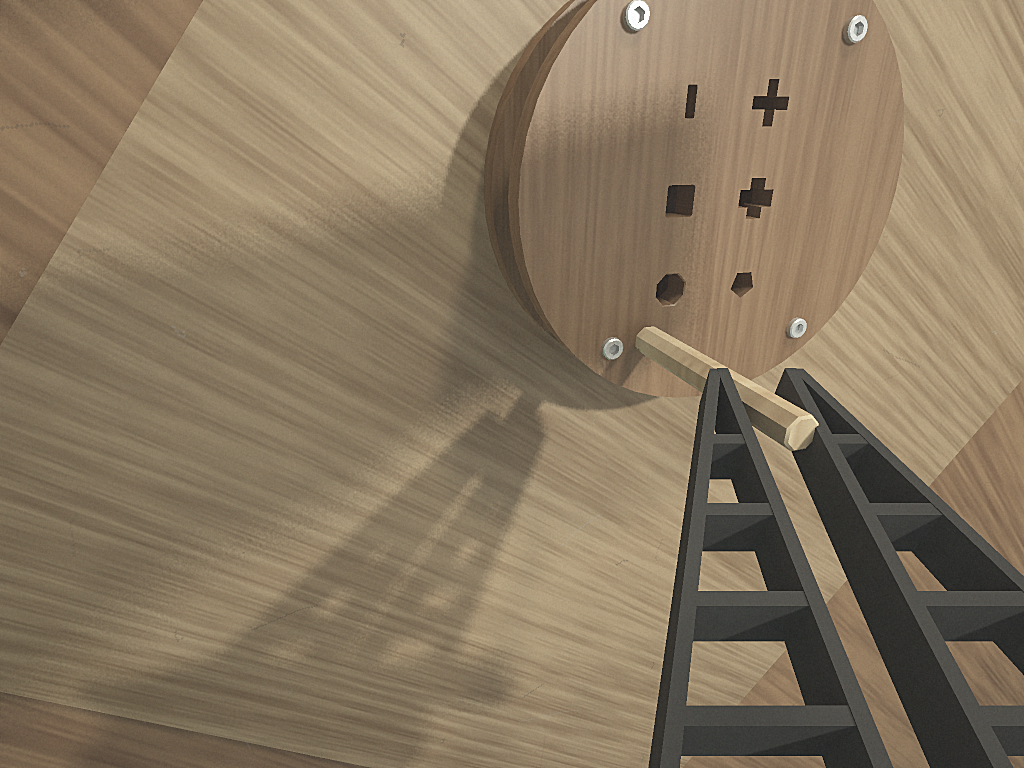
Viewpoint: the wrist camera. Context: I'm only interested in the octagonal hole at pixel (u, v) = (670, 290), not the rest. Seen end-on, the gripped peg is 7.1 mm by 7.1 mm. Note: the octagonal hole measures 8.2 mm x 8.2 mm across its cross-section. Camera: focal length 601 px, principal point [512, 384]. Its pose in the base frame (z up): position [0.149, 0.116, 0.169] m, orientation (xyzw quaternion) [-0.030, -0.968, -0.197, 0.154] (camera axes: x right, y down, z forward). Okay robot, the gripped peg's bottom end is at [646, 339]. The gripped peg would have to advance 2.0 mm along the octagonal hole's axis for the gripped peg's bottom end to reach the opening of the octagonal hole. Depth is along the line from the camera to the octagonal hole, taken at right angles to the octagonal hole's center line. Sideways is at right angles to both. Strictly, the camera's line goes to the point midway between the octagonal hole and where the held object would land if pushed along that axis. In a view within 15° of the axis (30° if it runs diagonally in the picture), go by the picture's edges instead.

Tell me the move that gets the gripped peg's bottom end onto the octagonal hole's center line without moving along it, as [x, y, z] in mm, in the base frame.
[-6.9, -12.3, 0.0]

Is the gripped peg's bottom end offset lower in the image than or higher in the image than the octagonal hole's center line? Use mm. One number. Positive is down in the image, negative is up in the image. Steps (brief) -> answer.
Leading end at [646, 339], octagonal hole at [670, 290]
Gap along the axis ≈ 2.0 mm
Pushed straight in, it lands at [643, 337]
Its miss has a component of 54.4 px down in the image
Scale that way ≈ 3.87 px/mm
Offset = 54.4 / 3.87 = 14.1 mm
Answer: 14.1

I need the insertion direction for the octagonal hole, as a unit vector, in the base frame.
[0.00, 0.00, -1.00]

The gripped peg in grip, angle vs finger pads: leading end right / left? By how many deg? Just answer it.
left, 18°

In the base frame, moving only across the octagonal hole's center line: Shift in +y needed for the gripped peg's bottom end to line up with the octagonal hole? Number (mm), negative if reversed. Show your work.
Move down in the image ≈ -14.1 mm, along [0.47, 0.88, 0.00]
Move away from the camera ≈ 0.3 mm, along [-0.88, 0.47, 0.00]
y: -14.1 × 0.88 + 0.3 × 0.47 = -12.3 mm
Answer: -12.3

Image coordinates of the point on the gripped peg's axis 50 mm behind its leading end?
[778, 419]

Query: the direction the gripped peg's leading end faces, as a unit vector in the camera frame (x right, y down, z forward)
[-0.31, -0.37, 0.88]

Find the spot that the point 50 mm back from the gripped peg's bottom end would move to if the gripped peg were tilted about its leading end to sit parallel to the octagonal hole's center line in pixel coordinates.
[778, 419]

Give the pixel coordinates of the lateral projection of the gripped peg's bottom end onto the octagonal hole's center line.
[674, 291]
